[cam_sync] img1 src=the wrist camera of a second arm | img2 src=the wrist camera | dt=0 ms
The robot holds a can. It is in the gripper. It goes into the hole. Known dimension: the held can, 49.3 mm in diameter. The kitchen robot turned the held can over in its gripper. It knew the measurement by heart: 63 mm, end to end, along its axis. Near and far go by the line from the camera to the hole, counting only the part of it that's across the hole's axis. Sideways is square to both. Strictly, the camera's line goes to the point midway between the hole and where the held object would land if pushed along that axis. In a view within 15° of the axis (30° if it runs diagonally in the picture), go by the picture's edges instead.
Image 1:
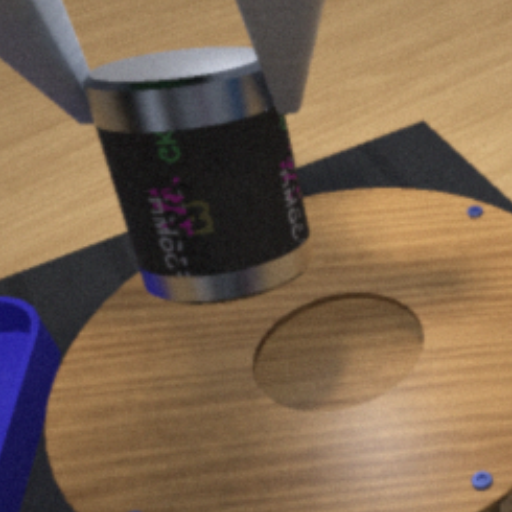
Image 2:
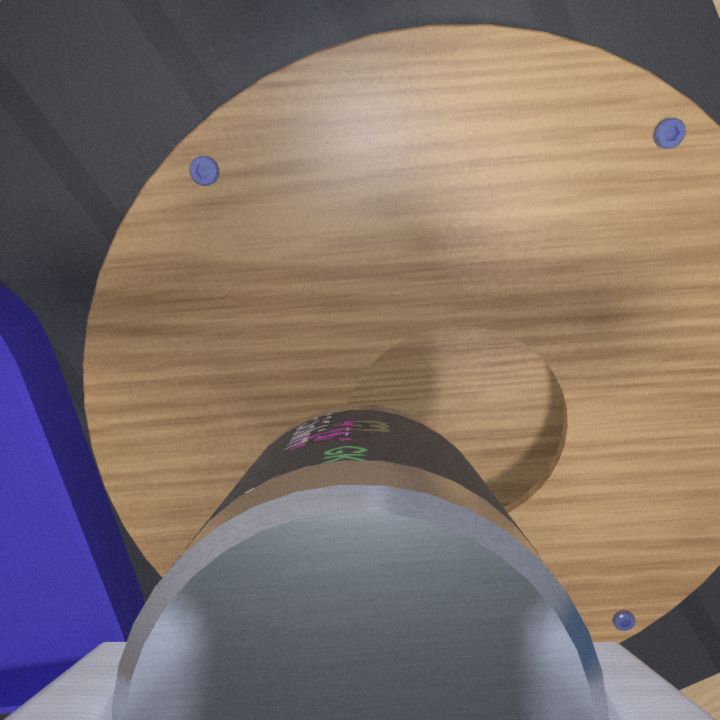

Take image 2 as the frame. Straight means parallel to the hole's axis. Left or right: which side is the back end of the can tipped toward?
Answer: Right
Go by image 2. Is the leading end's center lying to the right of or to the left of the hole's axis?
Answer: left
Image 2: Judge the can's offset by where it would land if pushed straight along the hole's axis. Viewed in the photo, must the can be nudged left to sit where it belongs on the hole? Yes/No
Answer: No
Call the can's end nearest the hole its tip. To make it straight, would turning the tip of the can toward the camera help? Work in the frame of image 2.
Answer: Yes
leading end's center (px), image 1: x=232, y=272
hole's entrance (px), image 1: x=339, y=348
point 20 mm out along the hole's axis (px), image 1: x=324, y=304
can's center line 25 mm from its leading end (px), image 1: x=212, y=194
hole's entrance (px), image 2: x=455, y=433
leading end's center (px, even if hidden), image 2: x=362, y=526
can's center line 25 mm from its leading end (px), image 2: x=361, y=579
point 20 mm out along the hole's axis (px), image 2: x=468, y=474
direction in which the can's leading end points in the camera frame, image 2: [0.01, -0.06, 1.00]
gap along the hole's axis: 36.4 mm
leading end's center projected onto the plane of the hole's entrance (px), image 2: x=361, y=440
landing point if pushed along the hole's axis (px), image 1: x=267, y=356
